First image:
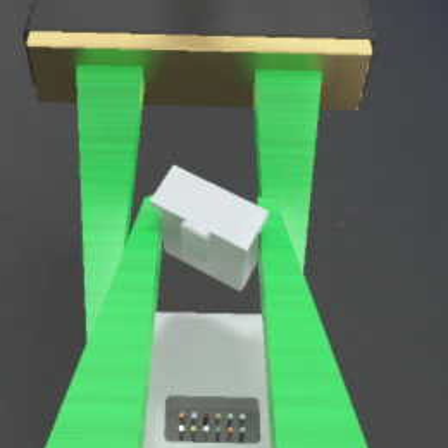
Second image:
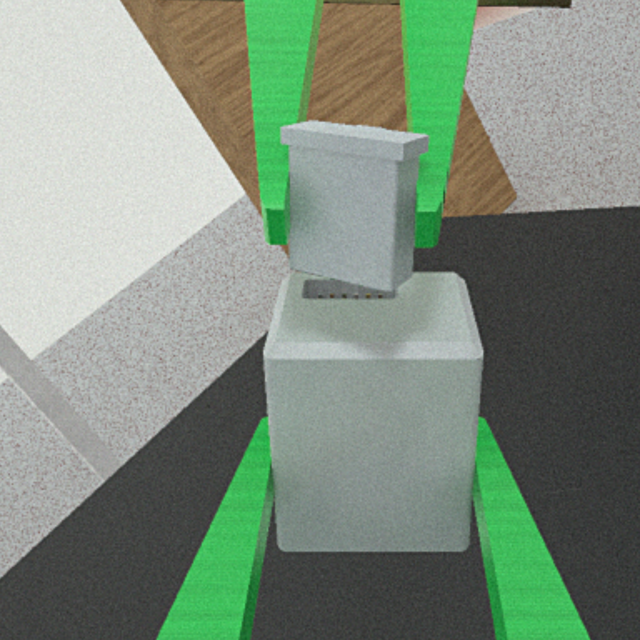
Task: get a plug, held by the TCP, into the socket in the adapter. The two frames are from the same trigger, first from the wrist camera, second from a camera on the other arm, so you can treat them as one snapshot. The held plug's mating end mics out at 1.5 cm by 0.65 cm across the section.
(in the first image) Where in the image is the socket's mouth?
(212, 419)

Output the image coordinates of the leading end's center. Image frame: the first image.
(210, 255)

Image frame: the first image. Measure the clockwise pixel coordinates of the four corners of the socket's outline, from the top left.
(165, 395), (259, 397), (260, 443), (163, 441)

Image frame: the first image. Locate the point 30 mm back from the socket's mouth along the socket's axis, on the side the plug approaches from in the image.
(218, 343)

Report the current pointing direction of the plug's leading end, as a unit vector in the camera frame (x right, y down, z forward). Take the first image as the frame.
[0.02, 0.64, 0.77]

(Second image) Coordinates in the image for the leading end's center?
(349, 273)

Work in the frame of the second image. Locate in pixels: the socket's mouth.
(349, 288)

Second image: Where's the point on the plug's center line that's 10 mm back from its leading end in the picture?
(352, 198)

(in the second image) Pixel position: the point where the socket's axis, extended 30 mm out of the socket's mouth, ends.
(347, 106)

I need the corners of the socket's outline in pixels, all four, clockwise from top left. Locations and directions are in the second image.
(304, 279), (396, 279), (397, 298), (300, 298)

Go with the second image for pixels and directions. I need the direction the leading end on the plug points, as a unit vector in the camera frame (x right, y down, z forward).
[-0.04, 0.94, 0.33]

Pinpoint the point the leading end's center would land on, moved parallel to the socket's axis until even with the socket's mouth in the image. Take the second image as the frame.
(351, 362)

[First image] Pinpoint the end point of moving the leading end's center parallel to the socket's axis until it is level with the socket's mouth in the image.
(208, 291)

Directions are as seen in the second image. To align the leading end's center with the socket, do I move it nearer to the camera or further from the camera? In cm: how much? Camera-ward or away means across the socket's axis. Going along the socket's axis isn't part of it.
2.2 cm further

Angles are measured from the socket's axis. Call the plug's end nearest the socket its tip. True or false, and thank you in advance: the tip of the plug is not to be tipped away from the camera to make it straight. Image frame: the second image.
False

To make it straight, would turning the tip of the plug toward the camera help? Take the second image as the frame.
No

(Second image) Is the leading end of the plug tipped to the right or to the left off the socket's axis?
left

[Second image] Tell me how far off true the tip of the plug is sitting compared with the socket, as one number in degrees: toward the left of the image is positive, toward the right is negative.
2°

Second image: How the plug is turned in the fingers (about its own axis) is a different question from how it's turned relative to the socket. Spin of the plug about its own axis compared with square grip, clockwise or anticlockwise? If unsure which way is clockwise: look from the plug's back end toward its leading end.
clockwise

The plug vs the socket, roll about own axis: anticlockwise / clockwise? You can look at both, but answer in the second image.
clockwise

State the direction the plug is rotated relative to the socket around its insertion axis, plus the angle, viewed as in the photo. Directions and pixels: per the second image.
clockwise, 28°
